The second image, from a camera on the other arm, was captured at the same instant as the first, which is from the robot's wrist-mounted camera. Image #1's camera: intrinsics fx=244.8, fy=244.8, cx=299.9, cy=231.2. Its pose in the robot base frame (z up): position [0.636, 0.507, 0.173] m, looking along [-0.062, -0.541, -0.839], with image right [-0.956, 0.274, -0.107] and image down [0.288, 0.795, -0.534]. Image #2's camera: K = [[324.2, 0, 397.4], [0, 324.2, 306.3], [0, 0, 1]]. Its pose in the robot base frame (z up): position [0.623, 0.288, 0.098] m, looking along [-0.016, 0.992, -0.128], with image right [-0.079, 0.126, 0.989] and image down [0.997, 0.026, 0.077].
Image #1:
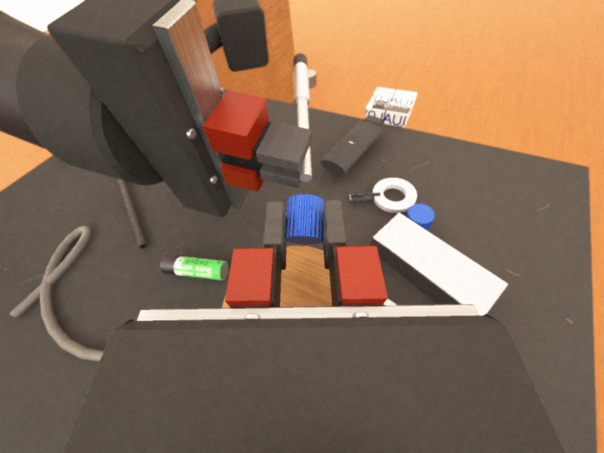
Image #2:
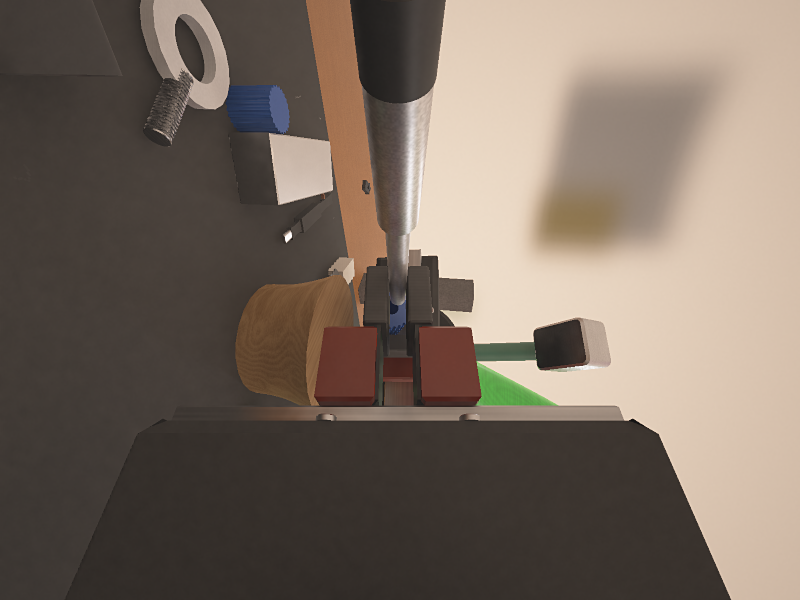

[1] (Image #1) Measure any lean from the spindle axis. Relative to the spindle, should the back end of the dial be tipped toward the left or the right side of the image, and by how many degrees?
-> Toward the right side, 5 degrees
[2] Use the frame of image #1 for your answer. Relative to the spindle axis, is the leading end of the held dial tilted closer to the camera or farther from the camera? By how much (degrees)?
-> closer, 12°
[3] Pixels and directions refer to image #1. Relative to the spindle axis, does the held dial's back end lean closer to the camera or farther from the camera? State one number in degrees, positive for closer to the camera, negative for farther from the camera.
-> -12
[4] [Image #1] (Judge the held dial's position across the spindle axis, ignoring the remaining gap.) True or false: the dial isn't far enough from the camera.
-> False
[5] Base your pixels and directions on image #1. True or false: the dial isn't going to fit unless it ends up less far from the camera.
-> True
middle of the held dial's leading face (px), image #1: (305, 201)
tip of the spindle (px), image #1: (305, 177)
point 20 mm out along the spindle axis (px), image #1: (307, 211)
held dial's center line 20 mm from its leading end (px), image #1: (303, 240)
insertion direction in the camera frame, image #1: [-0.03, -0.89, 0.45]
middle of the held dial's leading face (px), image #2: (391, 307)
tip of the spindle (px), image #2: (397, 297)
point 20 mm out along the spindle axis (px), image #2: (397, 310)
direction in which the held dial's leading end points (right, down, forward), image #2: [0.21, -0.35, -0.91]
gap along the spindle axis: 12.7 mm
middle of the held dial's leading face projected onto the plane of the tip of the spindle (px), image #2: (390, 298)
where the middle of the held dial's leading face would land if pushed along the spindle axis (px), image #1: (304, 181)
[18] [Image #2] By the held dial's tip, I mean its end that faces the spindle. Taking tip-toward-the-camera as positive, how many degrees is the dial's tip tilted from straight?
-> -4 degrees
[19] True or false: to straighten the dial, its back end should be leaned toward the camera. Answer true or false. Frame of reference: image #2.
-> false
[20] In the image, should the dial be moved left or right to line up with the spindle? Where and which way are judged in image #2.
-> Right
